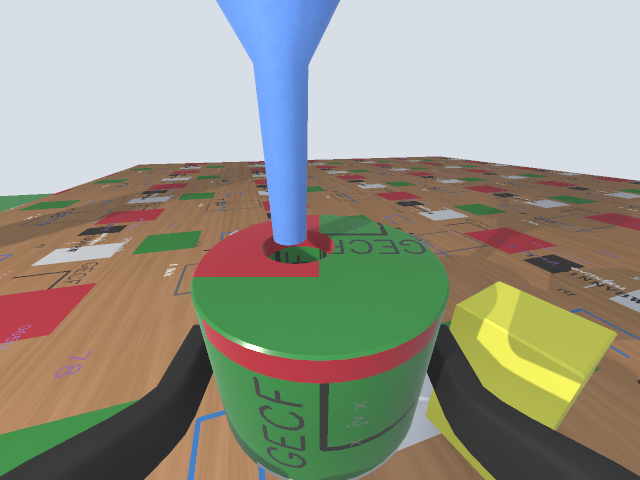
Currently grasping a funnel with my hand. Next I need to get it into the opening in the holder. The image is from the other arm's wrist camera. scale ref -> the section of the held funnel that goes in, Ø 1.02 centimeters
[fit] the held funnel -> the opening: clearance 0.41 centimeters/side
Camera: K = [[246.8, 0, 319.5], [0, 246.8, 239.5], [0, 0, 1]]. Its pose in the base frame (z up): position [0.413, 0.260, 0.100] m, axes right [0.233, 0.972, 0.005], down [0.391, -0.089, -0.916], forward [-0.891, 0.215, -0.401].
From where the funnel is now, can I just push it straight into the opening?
Yes. It's lined up and straight, so push it straight in.
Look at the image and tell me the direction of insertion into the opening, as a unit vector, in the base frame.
[-0.05, 0.02, -1.00]
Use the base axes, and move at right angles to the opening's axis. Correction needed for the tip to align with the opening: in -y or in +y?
+y
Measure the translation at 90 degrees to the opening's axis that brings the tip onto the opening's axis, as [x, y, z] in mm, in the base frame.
[0.5, 2.0, 0.0]
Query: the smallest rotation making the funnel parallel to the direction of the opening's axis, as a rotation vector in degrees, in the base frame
[0, 0, 0]
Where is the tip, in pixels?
(290, 237)
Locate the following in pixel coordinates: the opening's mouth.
(298, 244)
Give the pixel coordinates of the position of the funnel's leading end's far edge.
(290, 231)
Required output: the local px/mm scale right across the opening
3.9
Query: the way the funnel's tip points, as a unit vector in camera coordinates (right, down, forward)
[-0.01, 0.90, 0.45]
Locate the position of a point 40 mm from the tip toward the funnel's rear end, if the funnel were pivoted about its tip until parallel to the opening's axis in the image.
(278, 38)
